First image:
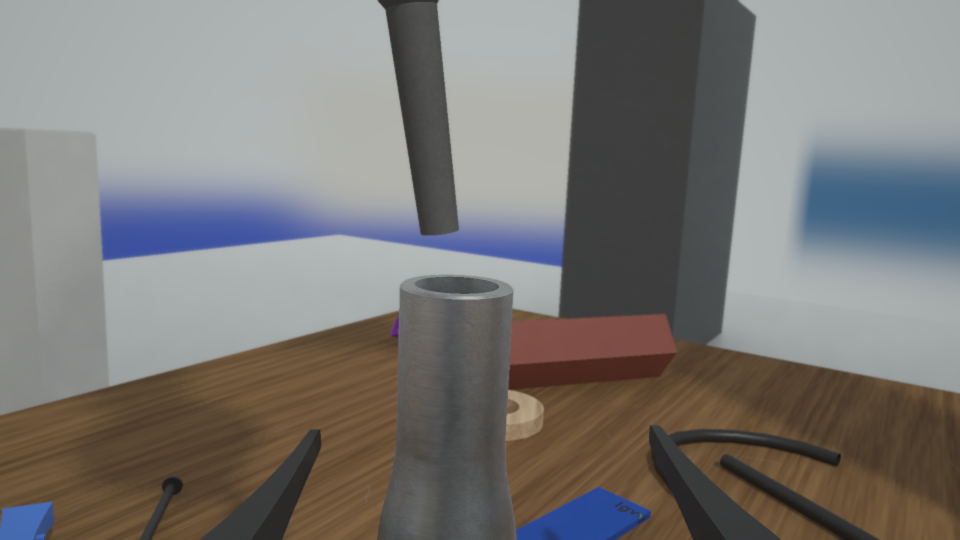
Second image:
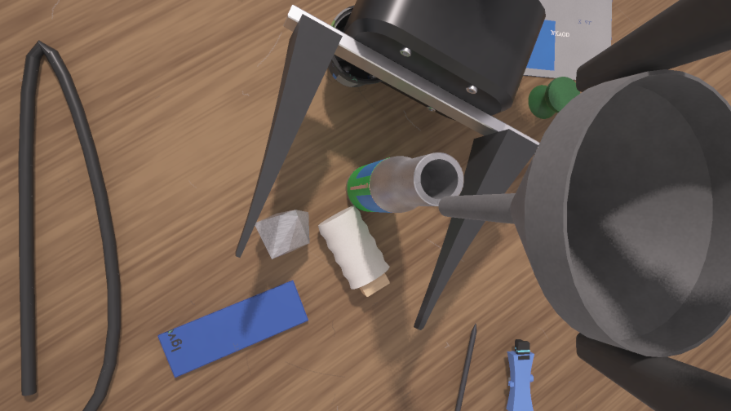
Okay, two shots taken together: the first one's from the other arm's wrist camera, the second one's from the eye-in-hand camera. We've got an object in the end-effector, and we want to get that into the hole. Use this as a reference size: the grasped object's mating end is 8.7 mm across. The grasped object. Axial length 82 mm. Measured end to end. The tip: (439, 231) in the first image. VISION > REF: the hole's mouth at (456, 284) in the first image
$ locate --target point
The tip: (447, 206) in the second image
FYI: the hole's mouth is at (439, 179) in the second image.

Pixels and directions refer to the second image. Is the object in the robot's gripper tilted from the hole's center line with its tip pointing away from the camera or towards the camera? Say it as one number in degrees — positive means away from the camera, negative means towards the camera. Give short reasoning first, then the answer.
Tip at (447, 206)
50 mm back along its center line: (554, 209)
If it were straight, that would be at (526, 206)
The difference has a component of 28.9 px away from the camera
At about 3.58 px/mm, that's 28.9 / 3.58 = 8.1 mm
Its back end leans asin(8.1 / 50) = 9° that way, so its tip points towards the camera
Answer: -9
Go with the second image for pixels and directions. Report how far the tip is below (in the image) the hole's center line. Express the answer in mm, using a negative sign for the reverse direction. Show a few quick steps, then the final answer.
Tip at (447, 206), hole at (439, 179)
Gap along the axis ≈ 7.8 mm
Pushed straight in, it lands at (438, 206)
Its miss has a component of 27.1 px down in the image
Scale that way ≈ 2.81 px/mm
Offset = 27.1 / 2.81 = 9.6 mm
Answer: 9.6
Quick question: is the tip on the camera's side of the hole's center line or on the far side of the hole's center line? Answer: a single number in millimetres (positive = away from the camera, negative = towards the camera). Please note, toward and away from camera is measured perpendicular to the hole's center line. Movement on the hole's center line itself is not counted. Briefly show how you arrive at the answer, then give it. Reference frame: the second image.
The second image: tip at (447, 206), hole at (439, 179)
The first image: tip at (439, 231), hole at (456, 284)
Let g be the gap along the axis, d the offset away from the second image's camera, and s the offset downward in the second image
s ≈ 9.6 mm
In the second image it looks 1.5 mm out along the axis: 0.38 g + 0.92 d - 0.06 s = 1.5
In the first image it looks 9.4 mm out along the axis: 0.98 g - 0.09 d + 0.18 s = 9.4
Solving: g = 7.7 mm, d = -0.9 mm
Answer: -0.9
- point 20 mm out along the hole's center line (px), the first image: (461, 165)
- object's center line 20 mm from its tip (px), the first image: (425, 118)
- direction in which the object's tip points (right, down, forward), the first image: [0.11, 0.97, 0.22]
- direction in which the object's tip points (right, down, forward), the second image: [-0.39, -0.02, 0.92]
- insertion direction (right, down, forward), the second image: [-0.24, 0.00, 0.97]
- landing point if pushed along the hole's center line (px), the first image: (438, 274)
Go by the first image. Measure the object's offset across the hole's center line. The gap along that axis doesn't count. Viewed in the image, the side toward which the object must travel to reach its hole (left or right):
Right
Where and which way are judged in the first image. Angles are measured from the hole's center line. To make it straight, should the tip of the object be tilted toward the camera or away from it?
The tip should be tilted 3° toward the camera.
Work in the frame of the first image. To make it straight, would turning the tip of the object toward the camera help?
Yes
